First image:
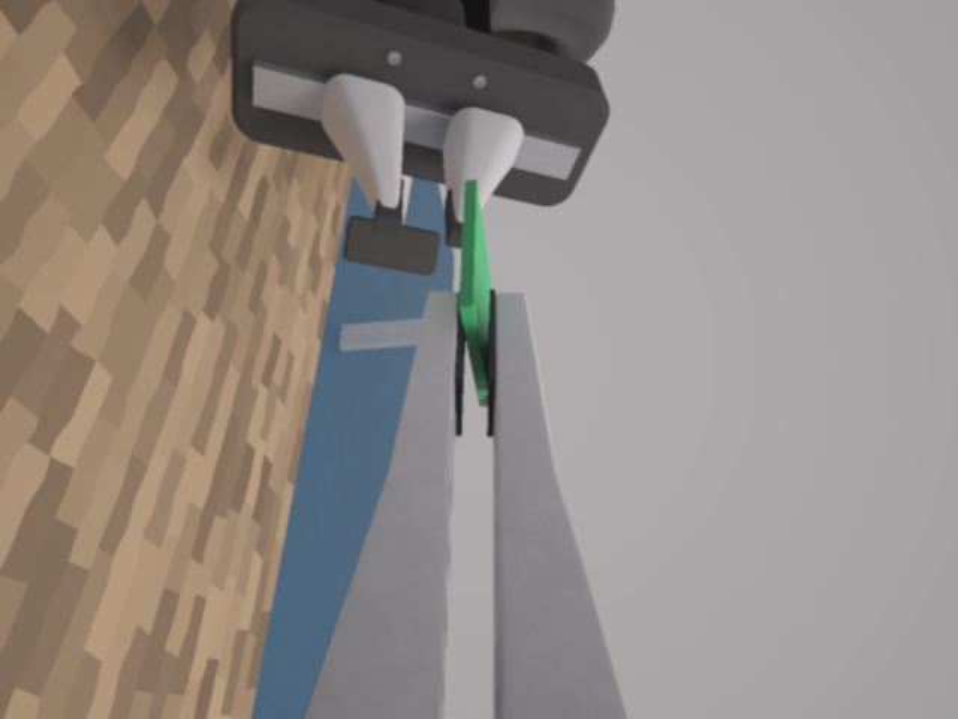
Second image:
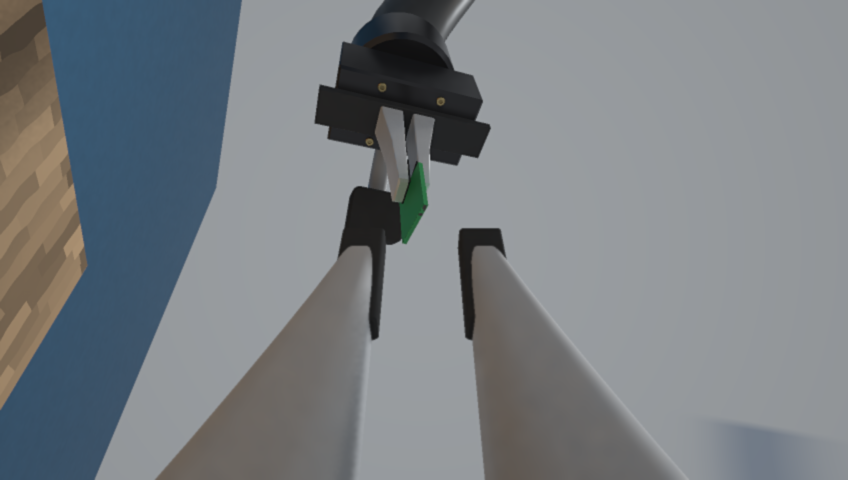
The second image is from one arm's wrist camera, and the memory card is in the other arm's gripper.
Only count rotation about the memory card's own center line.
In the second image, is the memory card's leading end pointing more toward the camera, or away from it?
Toward

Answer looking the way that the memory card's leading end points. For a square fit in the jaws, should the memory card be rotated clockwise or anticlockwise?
Clockwise
